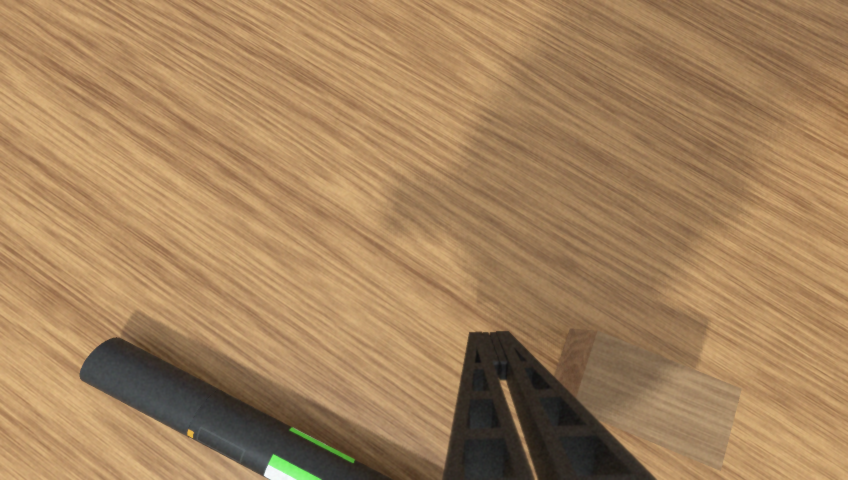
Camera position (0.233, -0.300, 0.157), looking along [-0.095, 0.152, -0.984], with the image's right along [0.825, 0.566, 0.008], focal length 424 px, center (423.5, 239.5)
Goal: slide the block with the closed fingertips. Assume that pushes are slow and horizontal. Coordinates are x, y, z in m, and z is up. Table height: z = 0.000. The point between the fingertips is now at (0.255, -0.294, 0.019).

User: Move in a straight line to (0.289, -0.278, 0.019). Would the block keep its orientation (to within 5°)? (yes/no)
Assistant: no

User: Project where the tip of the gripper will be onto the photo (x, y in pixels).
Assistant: (605, 358)

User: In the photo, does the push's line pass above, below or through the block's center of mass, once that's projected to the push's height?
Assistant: Above it

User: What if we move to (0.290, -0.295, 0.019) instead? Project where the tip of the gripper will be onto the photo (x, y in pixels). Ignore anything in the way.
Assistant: (579, 408)

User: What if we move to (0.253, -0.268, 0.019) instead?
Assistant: (526, 269)

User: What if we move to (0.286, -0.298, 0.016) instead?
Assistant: (562, 406)
